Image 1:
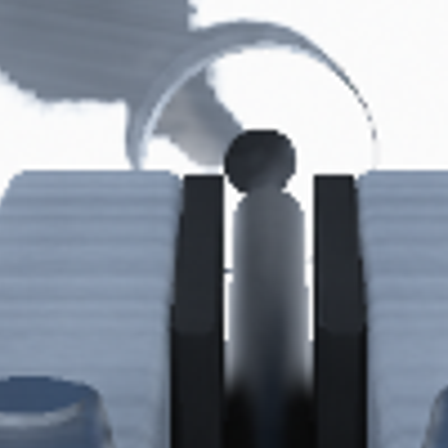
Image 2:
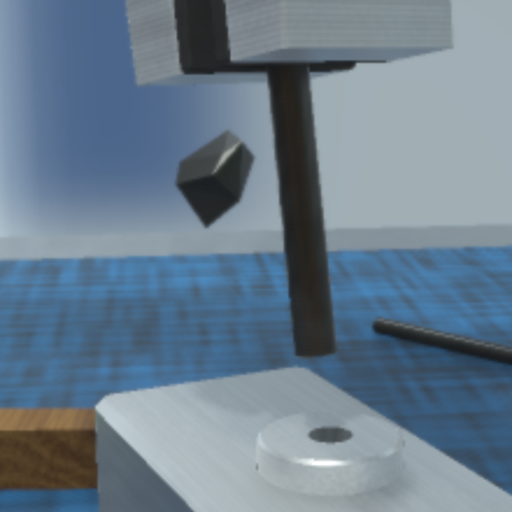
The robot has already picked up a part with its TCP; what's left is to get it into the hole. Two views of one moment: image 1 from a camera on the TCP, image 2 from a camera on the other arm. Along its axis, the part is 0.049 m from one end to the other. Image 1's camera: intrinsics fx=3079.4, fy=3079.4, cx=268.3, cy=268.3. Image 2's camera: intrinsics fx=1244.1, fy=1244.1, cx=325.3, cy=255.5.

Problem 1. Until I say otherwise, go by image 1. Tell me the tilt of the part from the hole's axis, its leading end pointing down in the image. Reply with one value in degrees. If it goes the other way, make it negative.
2
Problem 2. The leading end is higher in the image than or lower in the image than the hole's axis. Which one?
Lower
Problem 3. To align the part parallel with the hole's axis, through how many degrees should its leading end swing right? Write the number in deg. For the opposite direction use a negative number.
-11
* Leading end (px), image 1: [268, 220]
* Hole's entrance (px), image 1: [260, 162]
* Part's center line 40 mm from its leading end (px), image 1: [268, 436]
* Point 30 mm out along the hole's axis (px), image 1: [357, 310]
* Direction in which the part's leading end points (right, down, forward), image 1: [0.00, -0.30, 0.95]
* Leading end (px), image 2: [316, 355]
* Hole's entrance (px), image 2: [330, 434]
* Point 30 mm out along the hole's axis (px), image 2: [331, 173]
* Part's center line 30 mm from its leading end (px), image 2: [289, 87]
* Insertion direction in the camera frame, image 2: [0.00, 0.98, 0.22]
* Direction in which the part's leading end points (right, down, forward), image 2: [0.10, 0.99, 0.05]
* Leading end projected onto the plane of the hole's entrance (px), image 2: [316, 433]
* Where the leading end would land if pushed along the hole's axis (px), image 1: [242, 178]
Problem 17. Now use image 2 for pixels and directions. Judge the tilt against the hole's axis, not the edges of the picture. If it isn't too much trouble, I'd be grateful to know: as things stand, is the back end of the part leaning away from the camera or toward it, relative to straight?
Away
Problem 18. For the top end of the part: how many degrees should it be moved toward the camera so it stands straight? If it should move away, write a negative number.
+10°
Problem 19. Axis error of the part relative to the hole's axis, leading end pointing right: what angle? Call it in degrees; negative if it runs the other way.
6
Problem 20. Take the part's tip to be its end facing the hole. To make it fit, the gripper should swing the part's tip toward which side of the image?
Left
